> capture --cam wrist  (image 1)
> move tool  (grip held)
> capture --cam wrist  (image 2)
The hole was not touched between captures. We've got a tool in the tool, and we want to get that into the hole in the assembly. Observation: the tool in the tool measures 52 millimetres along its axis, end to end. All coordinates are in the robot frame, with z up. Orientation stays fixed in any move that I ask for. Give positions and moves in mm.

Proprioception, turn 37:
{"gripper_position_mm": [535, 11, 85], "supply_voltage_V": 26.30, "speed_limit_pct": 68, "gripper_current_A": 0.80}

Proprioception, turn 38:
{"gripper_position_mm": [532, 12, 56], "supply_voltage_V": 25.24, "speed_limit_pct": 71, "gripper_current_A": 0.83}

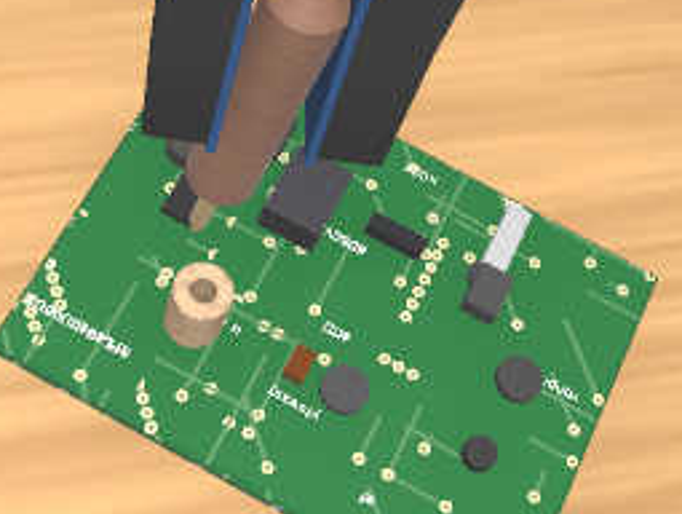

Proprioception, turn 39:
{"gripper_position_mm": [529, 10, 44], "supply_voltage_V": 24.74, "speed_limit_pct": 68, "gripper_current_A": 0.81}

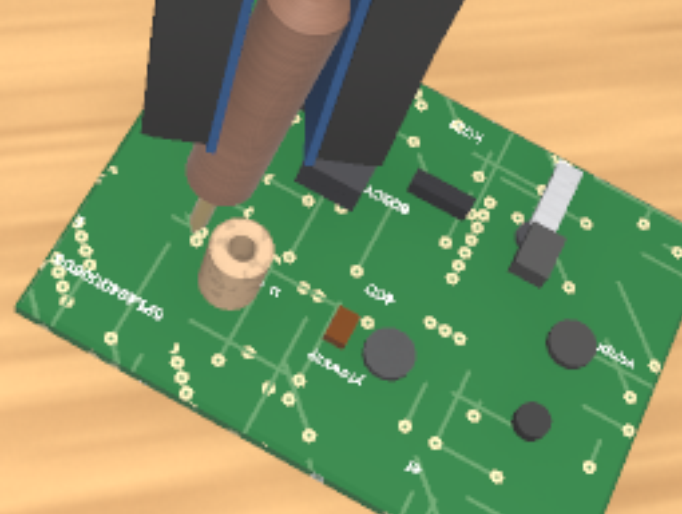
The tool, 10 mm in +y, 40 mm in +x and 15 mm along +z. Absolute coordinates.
[569, 20, 59]

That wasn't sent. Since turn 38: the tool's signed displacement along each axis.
[-3, -2, -12]
